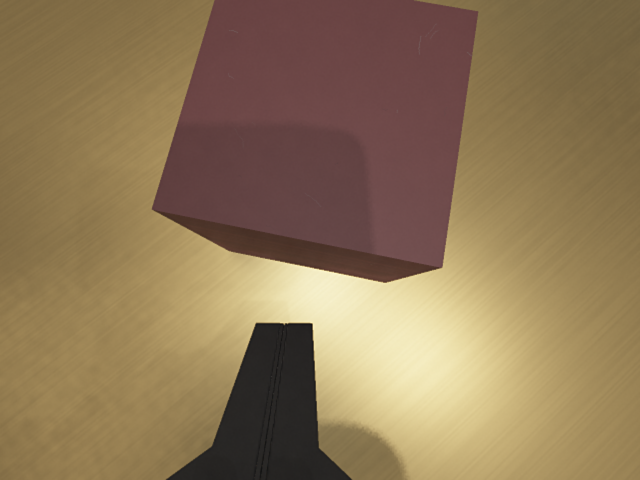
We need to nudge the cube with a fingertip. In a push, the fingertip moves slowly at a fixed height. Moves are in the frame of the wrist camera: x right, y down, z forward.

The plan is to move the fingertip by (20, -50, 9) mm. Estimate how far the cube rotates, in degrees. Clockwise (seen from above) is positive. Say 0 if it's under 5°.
-19

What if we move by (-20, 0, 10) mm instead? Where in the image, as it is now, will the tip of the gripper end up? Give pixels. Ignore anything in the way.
(224, 331)

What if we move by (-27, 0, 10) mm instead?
(202, 331)

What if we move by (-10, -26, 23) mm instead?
(264, 249)

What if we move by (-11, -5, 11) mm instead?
(254, 314)

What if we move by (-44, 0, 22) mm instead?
(167, 322)
